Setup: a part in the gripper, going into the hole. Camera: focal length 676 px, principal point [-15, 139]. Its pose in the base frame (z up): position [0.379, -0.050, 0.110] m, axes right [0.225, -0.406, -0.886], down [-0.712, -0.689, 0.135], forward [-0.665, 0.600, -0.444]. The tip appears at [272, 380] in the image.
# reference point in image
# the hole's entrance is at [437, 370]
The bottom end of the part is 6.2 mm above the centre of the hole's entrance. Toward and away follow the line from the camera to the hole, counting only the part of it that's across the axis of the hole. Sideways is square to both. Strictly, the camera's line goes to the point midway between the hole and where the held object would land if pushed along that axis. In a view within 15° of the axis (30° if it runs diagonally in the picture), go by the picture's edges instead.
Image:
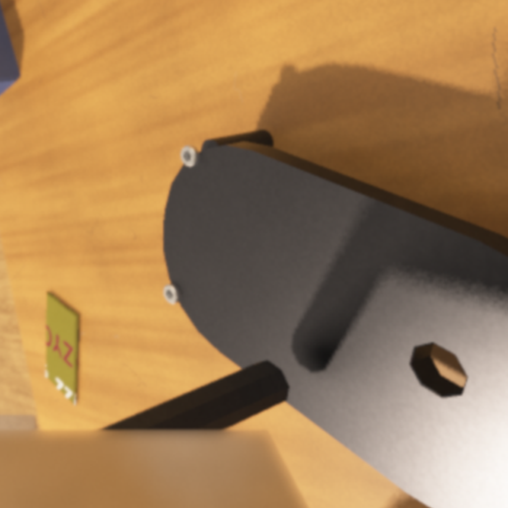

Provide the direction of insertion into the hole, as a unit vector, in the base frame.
[0.00, 0.00, -1.00]
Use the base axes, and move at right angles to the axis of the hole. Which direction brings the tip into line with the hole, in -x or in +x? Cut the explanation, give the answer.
+x
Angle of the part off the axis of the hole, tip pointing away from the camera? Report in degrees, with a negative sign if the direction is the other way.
-1
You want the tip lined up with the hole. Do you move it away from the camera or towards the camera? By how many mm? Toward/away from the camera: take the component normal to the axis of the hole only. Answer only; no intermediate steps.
Towards, 23 mm
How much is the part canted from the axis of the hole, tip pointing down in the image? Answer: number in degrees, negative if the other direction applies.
-1
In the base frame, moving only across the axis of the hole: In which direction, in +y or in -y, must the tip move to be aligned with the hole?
-y
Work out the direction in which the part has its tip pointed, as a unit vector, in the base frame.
[0.02, 0.01, -1.00]
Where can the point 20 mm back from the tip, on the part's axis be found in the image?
[180, 421]
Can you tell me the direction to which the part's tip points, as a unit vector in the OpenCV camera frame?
[0.89, -0.16, 0.44]
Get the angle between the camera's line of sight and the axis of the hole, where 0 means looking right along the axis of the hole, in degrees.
38 degrees
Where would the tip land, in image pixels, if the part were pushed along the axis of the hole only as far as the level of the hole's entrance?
[298, 370]
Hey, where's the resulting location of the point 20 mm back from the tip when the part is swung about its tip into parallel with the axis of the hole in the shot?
[180, 419]
